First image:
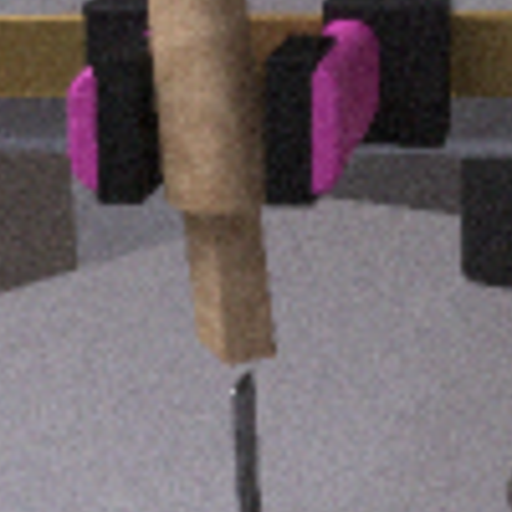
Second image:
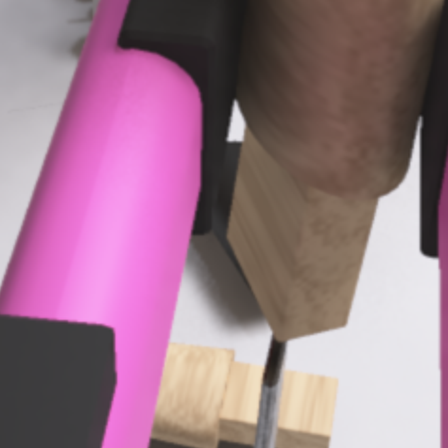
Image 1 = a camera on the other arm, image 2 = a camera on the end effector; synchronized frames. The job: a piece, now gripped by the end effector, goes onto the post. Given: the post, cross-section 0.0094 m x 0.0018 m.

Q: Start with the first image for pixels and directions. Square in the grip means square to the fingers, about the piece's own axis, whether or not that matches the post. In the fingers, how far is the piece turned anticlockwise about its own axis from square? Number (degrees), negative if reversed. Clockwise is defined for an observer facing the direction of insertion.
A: 27.0
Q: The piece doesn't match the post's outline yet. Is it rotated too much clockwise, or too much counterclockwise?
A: It's rotated too much counterclockwise.
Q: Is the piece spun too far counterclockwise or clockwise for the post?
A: Counterclockwise
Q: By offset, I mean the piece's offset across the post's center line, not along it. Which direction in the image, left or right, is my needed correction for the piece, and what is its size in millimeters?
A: Right, 0.8 mm
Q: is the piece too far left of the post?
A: yes
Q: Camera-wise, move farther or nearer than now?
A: Farther
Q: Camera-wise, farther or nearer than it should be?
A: Nearer
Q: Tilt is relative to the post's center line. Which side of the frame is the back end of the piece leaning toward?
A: Left
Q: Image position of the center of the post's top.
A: [242, 379]
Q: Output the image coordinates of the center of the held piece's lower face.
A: [236, 348]
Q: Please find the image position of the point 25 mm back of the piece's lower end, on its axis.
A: [218, 191]
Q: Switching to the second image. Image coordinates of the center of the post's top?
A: [276, 349]
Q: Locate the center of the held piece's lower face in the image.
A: [285, 280]
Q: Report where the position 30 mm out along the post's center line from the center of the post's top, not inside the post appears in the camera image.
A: [301, 147]
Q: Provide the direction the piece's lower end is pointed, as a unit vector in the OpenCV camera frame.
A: [-0.15, 0.80, 0.57]
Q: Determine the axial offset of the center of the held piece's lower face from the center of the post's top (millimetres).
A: 6.4 mm
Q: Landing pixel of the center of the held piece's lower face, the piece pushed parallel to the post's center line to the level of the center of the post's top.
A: [280, 319]
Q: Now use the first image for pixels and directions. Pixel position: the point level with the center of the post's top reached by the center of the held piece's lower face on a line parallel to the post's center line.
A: [238, 387]
